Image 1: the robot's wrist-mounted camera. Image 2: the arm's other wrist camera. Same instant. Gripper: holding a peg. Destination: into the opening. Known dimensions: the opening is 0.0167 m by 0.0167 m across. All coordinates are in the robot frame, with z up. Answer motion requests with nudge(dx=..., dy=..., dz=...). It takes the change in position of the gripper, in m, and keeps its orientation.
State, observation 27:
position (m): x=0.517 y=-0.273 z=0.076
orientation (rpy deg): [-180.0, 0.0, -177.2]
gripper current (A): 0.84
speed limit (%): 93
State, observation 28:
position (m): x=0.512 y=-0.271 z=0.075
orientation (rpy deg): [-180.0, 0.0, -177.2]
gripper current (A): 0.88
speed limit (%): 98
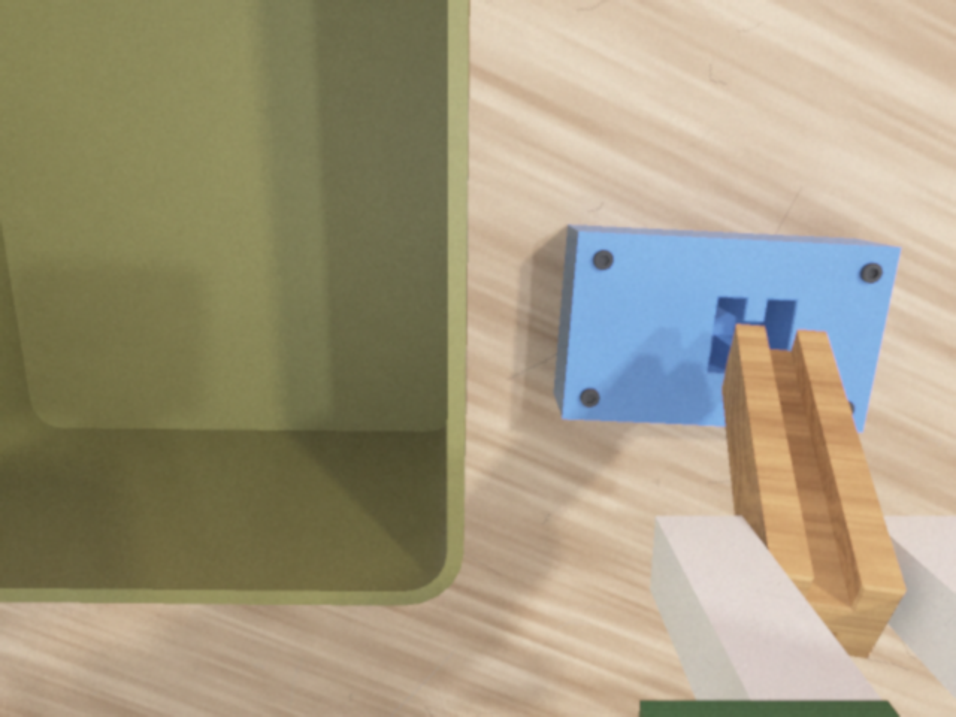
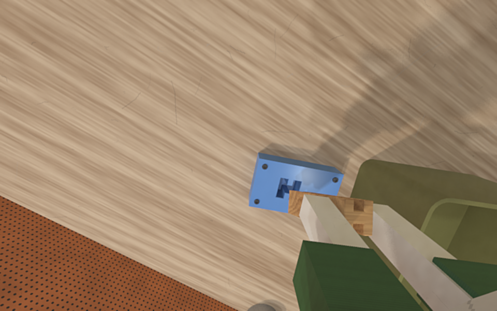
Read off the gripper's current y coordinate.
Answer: -0.271 m

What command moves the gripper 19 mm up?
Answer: nudge(dx=0.000, dy=0.000, dz=0.019)

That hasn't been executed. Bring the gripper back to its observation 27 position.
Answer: nudge(dx=0.005, dy=-0.002, dz=0.001)
